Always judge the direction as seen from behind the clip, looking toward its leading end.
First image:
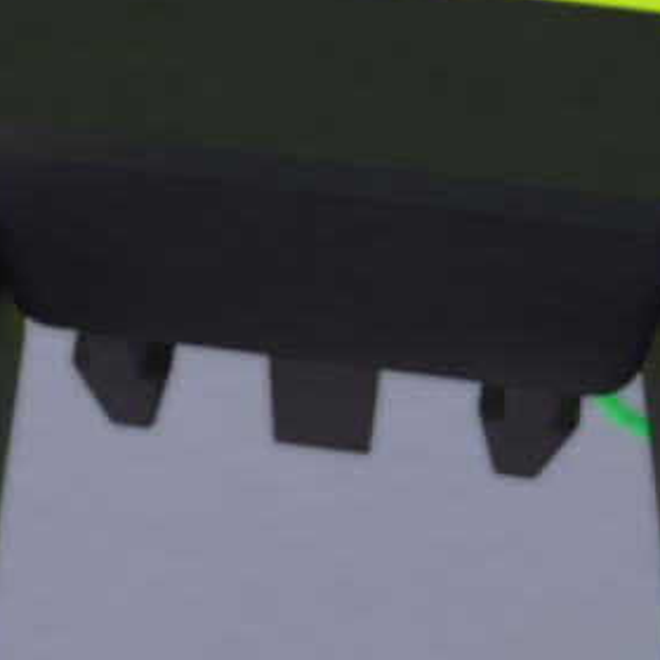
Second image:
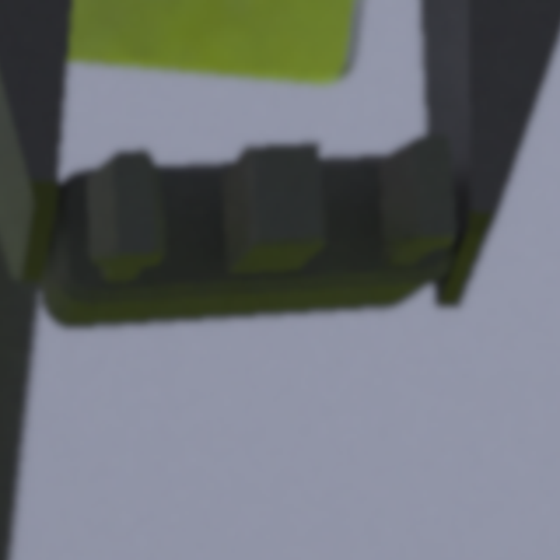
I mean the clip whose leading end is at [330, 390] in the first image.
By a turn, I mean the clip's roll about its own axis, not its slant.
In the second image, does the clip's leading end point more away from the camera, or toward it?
toward
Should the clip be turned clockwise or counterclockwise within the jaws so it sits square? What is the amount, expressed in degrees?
7° counterclockwise
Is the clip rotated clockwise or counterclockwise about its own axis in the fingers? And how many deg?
7° clockwise
